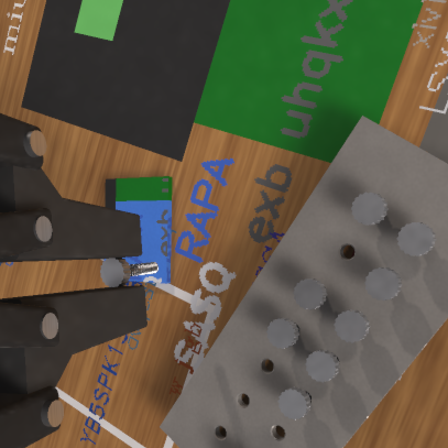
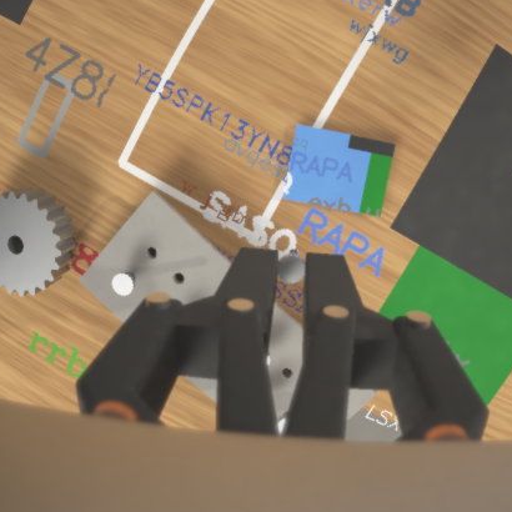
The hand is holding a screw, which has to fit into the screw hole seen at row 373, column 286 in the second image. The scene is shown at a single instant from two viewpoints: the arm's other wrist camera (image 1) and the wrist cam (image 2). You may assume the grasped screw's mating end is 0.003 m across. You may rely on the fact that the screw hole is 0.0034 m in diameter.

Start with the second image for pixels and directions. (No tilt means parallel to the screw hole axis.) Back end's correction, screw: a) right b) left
a

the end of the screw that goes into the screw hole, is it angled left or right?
right

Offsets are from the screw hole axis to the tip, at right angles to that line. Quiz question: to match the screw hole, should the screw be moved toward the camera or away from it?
Away from it

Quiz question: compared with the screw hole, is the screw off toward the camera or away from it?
Toward it
